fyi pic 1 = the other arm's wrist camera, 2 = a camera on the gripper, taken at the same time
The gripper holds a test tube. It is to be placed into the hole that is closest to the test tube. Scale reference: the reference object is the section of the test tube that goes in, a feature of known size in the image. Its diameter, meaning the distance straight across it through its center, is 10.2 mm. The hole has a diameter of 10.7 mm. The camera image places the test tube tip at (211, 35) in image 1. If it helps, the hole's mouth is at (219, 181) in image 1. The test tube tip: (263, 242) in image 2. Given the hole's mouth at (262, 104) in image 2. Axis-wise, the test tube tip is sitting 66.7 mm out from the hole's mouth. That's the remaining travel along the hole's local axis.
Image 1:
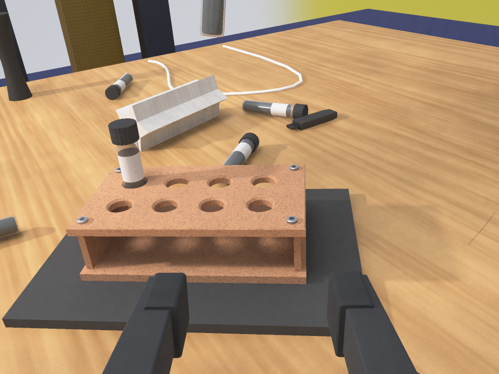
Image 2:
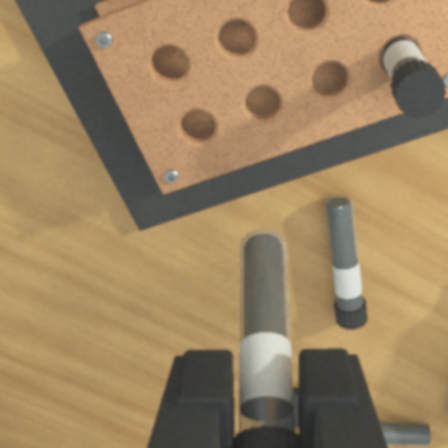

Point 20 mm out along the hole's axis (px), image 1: (215, 143)
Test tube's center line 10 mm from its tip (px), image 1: (213, 10)
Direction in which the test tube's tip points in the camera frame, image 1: [-0.06, 0.97, 0.22]
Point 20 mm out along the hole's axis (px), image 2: (262, 131)
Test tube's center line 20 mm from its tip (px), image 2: (264, 316)
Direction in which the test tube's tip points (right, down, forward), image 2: [-0.01, -0.75, 0.66]
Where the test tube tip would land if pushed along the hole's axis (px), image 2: (262, 123)
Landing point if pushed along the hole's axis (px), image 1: (226, 175)

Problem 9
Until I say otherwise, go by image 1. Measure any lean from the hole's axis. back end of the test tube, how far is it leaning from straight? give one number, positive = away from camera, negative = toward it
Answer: +16°

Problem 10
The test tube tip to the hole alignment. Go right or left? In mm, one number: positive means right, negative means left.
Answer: -3

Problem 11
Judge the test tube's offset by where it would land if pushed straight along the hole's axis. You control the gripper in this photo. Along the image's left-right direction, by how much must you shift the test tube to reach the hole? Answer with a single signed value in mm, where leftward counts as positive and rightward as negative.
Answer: +3 mm

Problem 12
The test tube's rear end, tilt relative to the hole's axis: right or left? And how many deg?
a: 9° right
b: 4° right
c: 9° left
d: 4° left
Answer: a

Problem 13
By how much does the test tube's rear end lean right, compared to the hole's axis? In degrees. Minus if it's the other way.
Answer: 9

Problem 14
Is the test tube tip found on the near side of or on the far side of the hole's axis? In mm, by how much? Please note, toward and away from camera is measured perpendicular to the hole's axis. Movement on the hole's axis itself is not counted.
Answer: Far side, 5 mm

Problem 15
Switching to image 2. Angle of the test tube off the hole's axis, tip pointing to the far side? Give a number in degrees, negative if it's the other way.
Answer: -18
